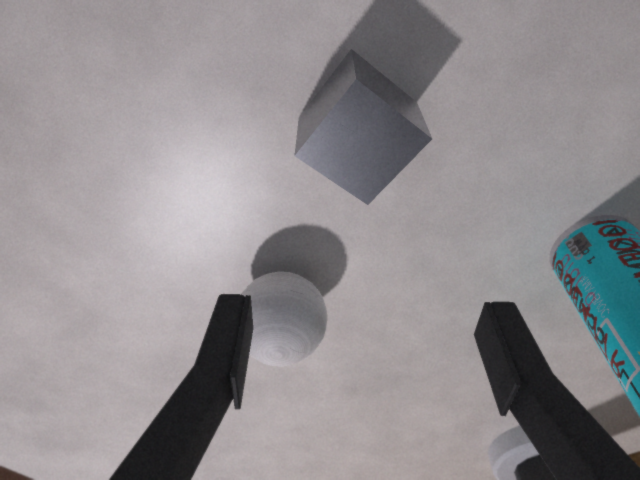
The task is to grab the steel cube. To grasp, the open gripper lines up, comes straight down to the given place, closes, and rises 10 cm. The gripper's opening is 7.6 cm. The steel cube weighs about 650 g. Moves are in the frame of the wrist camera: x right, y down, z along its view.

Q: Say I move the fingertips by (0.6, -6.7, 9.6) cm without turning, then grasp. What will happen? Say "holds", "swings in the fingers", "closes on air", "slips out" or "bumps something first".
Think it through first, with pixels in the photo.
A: Open fingertips: (288, 160) and (428, 165)
Their height above the table: 0.8 cm
Way in: clear.
The fingers overlap it by 3.5 cm from their tips.
They meet a corner or a slope.
That's too steep for friction to hold.
Answer: slips out
